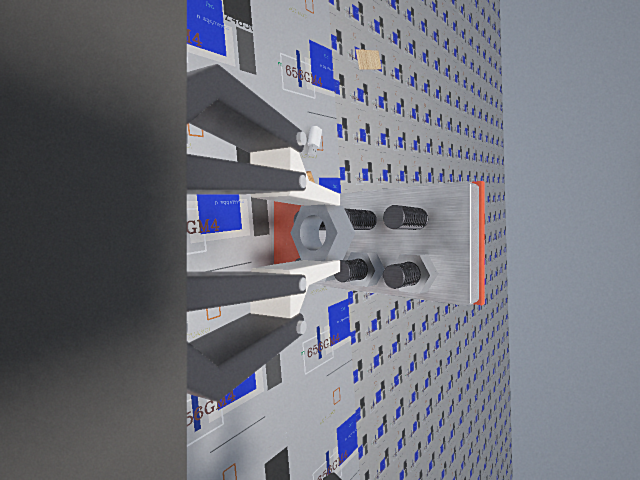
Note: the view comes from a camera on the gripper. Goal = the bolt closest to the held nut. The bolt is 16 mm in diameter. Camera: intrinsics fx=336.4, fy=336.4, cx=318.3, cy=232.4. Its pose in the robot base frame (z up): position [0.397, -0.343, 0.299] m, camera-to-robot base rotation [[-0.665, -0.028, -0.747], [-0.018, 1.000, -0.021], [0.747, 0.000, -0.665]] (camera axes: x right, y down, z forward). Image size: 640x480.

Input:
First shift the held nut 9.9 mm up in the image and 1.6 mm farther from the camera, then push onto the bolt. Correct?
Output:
Yes. It's already straight, so go ahead.

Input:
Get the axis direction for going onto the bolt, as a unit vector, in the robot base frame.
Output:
[-1.00, -0.03, 0.00]

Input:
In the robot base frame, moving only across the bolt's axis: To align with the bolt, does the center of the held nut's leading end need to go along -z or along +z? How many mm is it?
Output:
-z, 1.1 mm

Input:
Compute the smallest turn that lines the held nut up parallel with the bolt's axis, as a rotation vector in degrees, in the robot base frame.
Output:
[0, 0, 0]

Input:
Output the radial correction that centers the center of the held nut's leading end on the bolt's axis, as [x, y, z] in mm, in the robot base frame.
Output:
[0.3, -10.0, -1.1]
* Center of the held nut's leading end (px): (331, 232)
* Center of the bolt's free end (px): (393, 217)
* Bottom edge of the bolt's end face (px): (392, 228)
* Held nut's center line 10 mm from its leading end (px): (317, 232)
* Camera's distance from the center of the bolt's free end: 21.9 cm
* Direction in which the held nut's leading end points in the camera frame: [0.66, 0.00, 0.75]
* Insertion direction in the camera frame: [0.66, 0.00, 0.75]
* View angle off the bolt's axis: 29.3 degrees
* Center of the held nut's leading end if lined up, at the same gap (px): (329, 212)
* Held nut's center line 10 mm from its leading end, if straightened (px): (317, 232)
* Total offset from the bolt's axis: 10.0 mm
